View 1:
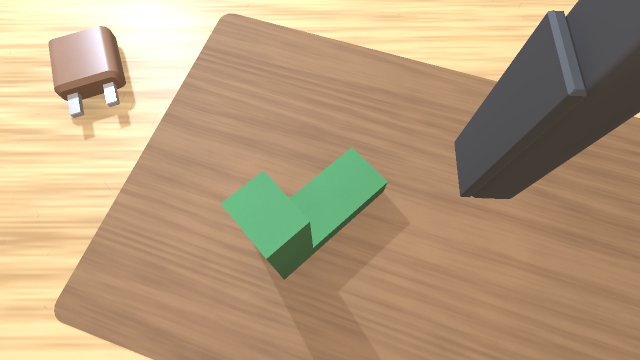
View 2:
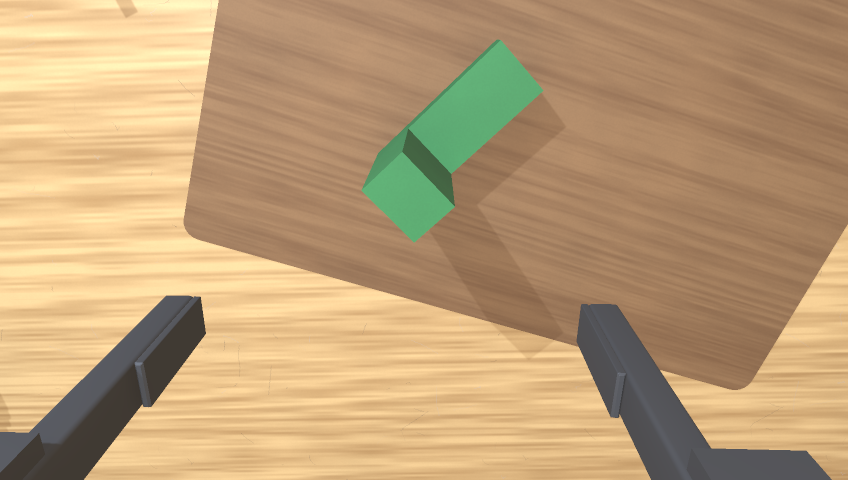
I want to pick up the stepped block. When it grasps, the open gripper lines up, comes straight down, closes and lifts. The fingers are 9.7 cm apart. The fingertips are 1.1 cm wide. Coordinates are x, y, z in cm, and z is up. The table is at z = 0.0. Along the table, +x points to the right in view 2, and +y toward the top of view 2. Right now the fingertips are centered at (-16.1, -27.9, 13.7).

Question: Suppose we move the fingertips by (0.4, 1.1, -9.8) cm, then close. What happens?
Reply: It's held firmly, and lifts cleanly.
